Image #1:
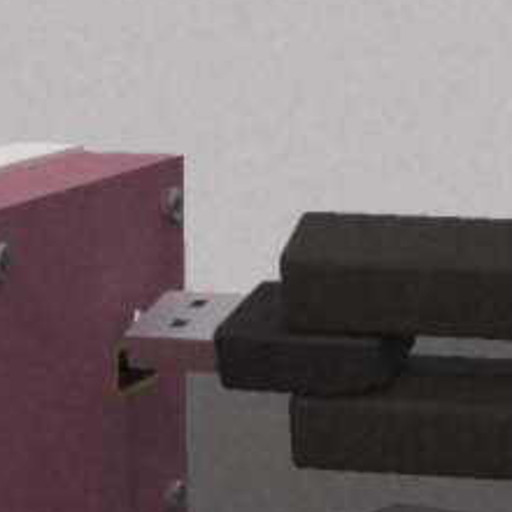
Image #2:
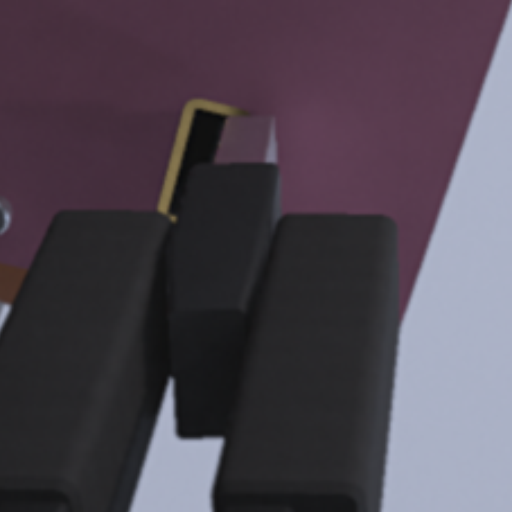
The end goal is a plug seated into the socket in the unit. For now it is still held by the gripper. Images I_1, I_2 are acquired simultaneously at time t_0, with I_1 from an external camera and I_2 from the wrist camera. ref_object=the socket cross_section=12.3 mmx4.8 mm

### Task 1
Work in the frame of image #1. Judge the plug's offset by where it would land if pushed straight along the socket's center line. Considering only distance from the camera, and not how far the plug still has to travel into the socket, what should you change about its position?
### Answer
Move it farther from the camera
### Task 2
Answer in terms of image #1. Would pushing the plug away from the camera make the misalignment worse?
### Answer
No
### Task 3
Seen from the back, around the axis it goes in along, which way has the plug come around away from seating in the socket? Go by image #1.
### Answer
Counterclockwise
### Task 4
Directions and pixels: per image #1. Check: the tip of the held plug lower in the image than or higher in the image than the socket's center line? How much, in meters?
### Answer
0.004 m higher
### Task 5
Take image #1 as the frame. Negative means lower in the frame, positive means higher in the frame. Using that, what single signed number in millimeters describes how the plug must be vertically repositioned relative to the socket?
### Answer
-4 mm
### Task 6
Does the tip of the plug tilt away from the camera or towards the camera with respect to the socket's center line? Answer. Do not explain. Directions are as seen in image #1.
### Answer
Away
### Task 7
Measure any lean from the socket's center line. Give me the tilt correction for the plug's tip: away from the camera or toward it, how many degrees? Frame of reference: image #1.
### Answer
Toward the camera, 6°
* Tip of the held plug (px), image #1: (147, 328)
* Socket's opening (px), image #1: (138, 362)
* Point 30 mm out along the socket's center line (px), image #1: (383, 376)
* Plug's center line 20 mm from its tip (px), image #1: (305, 337)
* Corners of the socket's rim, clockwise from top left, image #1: (118, 351), (156, 333), (157, 373), (118, 392)
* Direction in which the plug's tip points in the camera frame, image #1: [-0.92, -0.03, 0.39]
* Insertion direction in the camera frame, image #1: [-0.96, -0.03, 0.29]
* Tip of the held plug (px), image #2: (252, 174)
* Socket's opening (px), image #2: (205, 167)
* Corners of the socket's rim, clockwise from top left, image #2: (195, 106), (245, 119), (215, 226), (166, 214)
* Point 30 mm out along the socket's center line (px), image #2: (135, 386)
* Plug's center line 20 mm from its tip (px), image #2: (227, 289)
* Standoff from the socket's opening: 0.002 m
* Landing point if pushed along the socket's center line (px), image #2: (255, 162)
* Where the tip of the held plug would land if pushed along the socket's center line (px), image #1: (131, 327)
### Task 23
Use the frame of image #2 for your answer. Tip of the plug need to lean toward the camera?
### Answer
Yes
